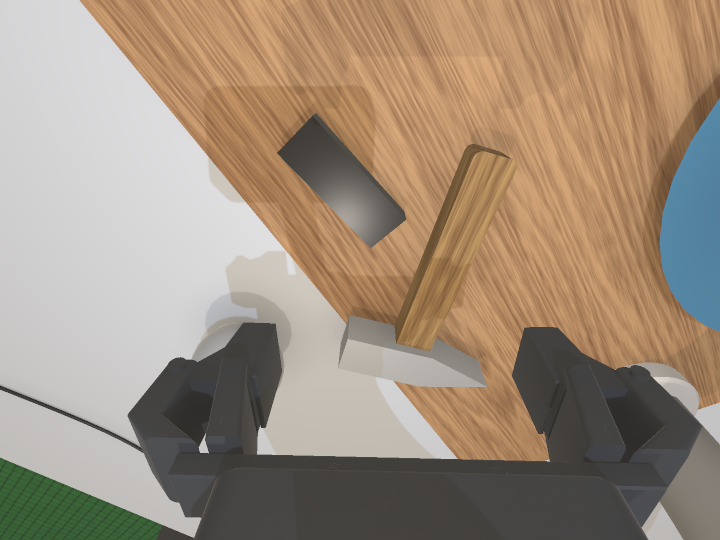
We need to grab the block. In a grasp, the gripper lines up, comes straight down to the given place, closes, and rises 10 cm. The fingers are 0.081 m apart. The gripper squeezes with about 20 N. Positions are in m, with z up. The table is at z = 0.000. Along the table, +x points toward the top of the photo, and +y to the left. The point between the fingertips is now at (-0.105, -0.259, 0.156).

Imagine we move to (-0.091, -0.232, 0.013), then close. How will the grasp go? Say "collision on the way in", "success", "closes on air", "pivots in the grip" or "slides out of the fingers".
success

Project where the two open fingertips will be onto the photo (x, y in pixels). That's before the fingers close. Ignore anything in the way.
(283, 188) and (405, 189)
